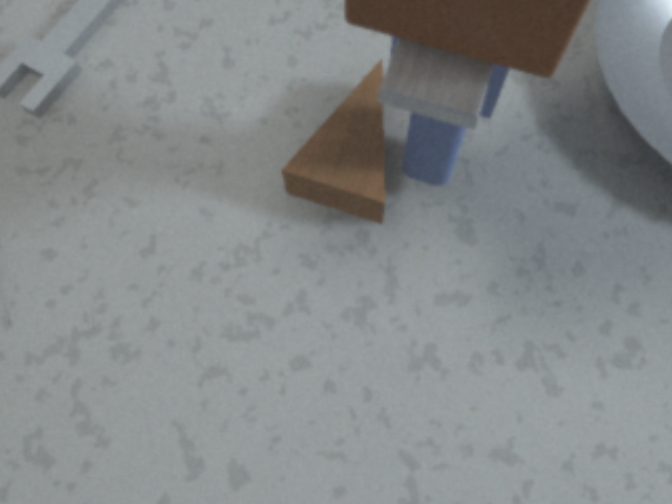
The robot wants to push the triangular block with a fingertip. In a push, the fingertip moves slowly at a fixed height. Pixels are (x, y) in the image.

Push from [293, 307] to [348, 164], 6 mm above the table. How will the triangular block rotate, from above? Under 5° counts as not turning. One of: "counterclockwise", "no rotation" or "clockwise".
no rotation
